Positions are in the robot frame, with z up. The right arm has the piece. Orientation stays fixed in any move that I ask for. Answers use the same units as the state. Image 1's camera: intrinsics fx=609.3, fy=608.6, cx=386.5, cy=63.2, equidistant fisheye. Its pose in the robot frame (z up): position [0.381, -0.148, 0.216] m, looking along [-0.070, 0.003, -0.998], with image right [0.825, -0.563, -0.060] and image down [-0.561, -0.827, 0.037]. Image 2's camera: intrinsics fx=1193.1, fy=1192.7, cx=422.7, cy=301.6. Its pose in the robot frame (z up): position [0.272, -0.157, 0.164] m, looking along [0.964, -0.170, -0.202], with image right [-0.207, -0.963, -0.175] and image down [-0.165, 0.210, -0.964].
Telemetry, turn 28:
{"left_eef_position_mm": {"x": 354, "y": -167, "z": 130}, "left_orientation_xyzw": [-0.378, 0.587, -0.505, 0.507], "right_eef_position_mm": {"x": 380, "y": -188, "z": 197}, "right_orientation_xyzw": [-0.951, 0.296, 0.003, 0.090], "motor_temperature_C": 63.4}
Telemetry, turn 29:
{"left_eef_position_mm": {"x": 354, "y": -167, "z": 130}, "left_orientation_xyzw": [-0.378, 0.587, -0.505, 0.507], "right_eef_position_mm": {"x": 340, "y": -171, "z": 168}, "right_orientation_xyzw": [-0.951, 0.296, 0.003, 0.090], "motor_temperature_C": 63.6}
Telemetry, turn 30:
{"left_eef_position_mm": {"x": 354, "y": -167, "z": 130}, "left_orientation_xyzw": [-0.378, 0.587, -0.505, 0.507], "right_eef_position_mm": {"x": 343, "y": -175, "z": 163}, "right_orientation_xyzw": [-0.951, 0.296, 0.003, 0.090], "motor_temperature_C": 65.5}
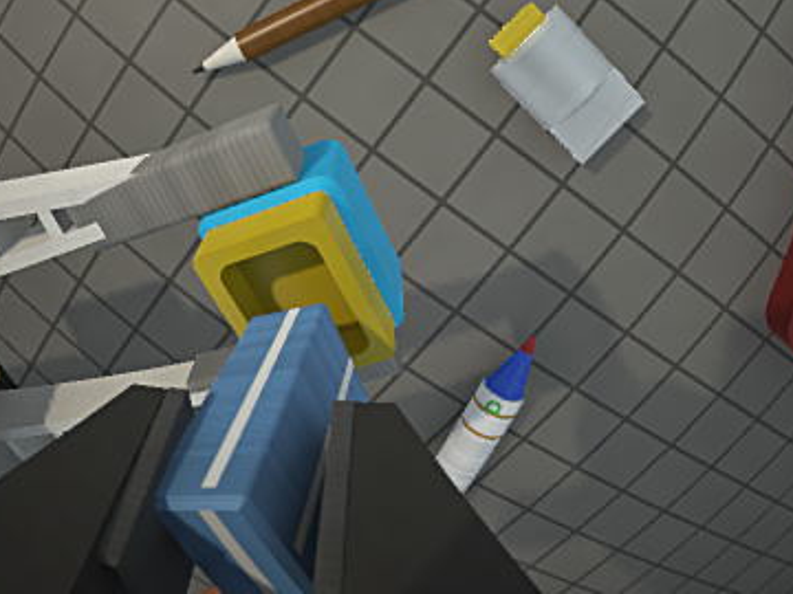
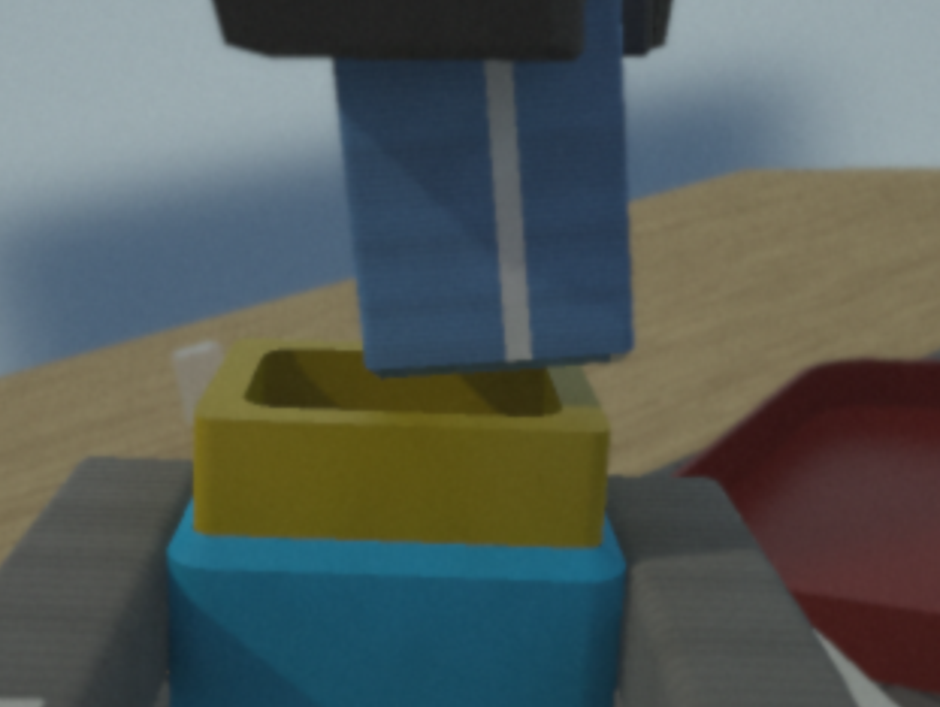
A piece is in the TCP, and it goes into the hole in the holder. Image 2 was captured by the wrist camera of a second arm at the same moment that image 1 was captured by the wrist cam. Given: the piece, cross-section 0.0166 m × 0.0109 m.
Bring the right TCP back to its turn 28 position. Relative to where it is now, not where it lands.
{"x": 37, "y": -13, "z": 34}

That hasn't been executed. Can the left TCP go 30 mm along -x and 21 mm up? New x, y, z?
{"x": 324, "y": -167, "z": 151}

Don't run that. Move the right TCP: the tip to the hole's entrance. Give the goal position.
{"x": 345, "y": -169, "z": 162}
